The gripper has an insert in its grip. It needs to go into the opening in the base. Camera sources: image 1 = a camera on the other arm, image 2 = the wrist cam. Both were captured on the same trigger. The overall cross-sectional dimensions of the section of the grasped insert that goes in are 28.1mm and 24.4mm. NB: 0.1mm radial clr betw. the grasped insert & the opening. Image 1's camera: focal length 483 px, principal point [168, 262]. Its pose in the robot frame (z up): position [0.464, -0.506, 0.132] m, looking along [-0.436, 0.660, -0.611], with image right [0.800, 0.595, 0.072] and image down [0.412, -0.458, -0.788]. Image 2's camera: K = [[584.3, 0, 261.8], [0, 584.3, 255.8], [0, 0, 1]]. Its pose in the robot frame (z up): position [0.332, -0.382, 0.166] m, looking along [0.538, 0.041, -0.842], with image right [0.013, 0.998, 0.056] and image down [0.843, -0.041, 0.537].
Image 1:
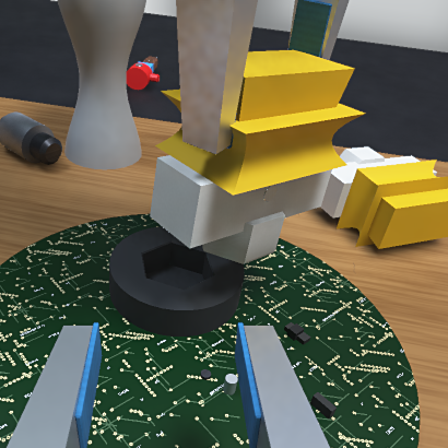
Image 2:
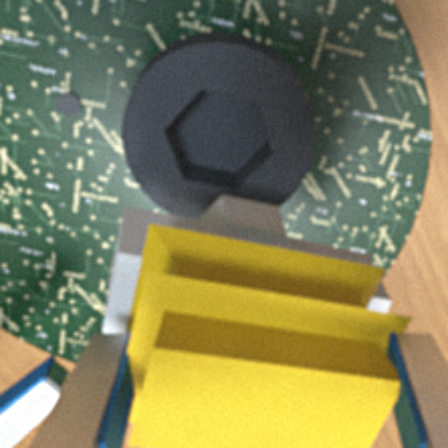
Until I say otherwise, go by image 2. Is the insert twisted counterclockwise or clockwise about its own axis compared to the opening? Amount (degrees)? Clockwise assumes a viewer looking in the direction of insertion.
Clockwise, 2.1°

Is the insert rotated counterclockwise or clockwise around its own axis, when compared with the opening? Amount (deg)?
Clockwise, 2.1°

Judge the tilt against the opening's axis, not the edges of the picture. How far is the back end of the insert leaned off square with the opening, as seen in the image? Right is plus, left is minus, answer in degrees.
3.8°

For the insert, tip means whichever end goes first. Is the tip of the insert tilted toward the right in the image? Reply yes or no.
no

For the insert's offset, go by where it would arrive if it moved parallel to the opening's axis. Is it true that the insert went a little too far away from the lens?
Yes

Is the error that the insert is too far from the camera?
Yes

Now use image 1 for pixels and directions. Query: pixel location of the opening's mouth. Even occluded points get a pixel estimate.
[177, 263]

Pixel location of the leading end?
[233, 241]

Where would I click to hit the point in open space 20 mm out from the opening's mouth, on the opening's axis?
[182, 218]

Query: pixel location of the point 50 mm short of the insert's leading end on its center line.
[267, 90]

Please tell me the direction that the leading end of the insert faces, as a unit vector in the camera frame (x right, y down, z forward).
[-0.11, 0.82, 0.57]

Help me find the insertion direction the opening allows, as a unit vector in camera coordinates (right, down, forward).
[-0.07, 0.79, 0.61]

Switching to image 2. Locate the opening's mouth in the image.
[219, 143]

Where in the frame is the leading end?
[237, 241]

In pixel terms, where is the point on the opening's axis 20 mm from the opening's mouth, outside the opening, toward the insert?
[219, 175]

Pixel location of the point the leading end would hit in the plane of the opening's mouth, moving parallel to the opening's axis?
[236, 208]

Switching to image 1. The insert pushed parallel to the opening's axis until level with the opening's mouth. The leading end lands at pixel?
[226, 281]
